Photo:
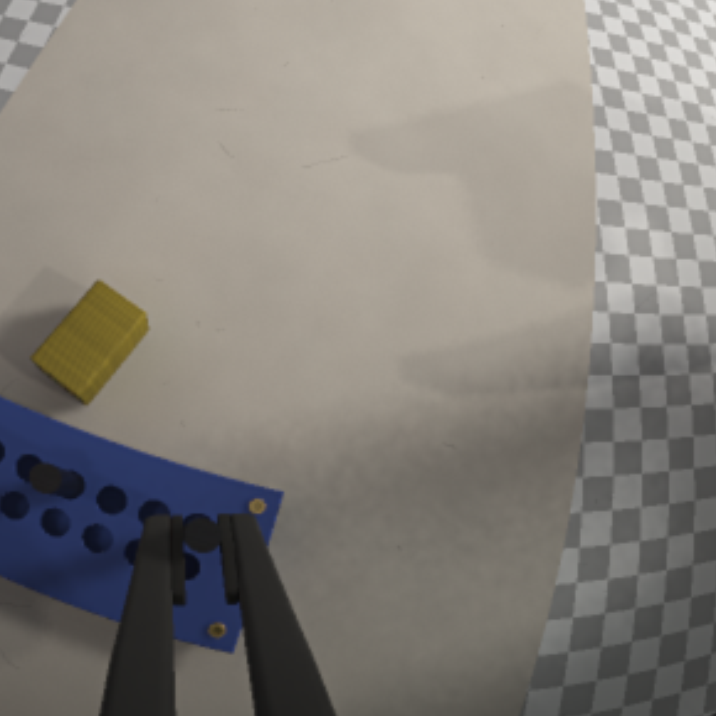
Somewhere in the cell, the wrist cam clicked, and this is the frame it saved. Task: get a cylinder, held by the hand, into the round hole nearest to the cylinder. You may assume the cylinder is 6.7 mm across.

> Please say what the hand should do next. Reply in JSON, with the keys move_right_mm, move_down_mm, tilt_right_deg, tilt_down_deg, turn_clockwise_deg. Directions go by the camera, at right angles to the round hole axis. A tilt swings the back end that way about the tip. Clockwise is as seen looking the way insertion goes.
{"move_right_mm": -0.1, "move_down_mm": -0.2, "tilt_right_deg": 0, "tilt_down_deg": 0, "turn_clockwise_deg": 0}
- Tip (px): [198, 529]
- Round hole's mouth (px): [197, 527]
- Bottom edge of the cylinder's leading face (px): [198, 542]
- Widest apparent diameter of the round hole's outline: 33 px
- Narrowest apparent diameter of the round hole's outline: 29 px
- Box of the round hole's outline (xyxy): [181, 513, 213, 542]
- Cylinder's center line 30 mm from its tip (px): [201, 533]
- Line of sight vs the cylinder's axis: 2.0°
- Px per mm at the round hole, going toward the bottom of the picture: 3.8

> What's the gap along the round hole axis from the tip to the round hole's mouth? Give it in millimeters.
Hard to tell from nearly end-on: about 5 to 23 mm. A look from the side would help.
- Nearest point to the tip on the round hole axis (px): [198, 528]
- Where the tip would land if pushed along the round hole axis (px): [197, 528]
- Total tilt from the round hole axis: 0.1°
